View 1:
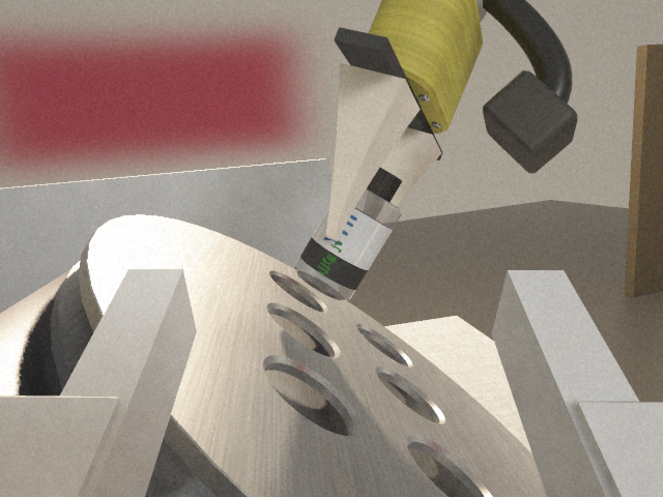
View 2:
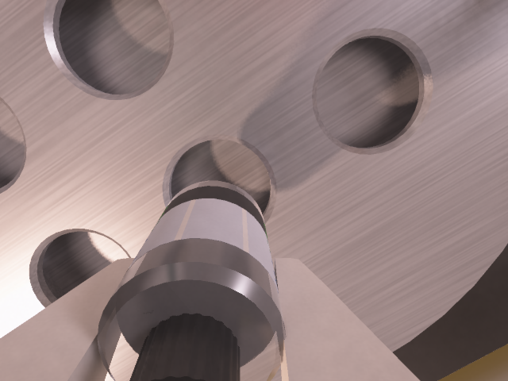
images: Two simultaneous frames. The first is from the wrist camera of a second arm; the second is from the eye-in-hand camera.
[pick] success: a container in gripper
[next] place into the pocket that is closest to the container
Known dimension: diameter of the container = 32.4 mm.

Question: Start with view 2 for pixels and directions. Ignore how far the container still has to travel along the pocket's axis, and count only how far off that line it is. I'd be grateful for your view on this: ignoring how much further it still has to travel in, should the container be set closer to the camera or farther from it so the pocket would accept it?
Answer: closer
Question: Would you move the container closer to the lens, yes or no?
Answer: Yes
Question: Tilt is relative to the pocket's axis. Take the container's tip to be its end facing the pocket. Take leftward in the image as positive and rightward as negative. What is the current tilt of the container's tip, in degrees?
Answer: 2°
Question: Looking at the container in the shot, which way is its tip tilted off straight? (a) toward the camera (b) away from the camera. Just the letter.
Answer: a
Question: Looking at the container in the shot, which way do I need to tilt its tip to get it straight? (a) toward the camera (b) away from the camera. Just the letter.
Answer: b
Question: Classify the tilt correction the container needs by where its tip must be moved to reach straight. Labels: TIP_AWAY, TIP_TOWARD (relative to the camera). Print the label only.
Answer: TIP_AWAY
